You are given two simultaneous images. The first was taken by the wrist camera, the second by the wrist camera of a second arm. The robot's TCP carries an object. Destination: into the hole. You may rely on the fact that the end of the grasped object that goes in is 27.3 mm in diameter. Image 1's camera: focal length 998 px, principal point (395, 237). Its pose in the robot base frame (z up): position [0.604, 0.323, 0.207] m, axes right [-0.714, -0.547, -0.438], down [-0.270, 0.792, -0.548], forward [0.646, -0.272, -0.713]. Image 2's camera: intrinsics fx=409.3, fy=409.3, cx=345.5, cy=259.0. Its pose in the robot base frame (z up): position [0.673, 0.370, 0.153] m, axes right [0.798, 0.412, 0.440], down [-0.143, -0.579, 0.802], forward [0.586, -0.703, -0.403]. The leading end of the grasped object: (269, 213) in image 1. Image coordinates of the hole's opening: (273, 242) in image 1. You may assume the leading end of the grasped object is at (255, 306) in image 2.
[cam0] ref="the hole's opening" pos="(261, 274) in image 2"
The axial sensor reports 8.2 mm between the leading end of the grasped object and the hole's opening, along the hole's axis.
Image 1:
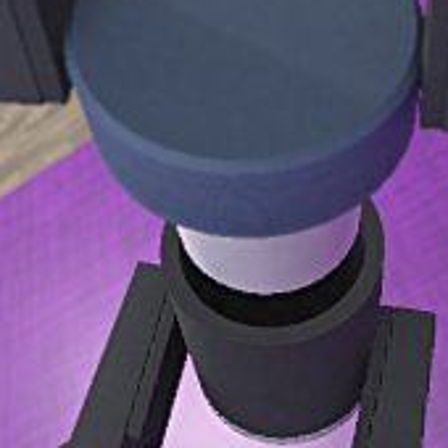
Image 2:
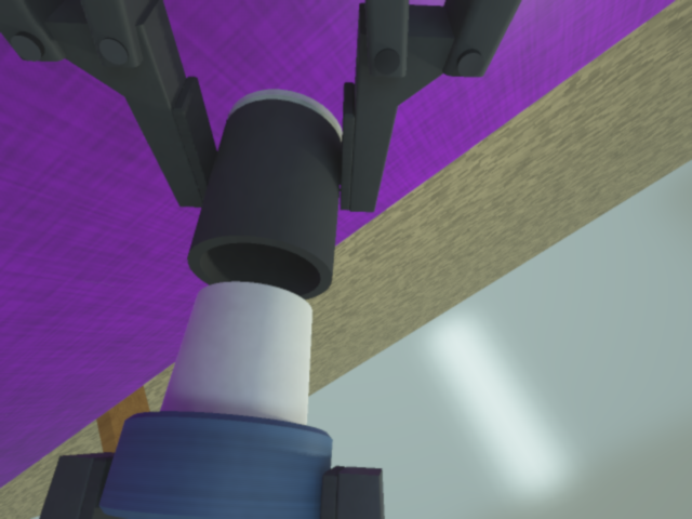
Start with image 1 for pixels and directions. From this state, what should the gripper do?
It's lined up and straight, so guide it straight in.
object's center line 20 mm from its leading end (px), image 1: (259, 128)
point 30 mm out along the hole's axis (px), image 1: (258, 120)
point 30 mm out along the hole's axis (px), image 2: (237, 409)
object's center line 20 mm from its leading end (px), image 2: (238, 400)
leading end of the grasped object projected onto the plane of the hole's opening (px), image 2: (261, 274)
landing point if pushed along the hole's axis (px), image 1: (273, 242)
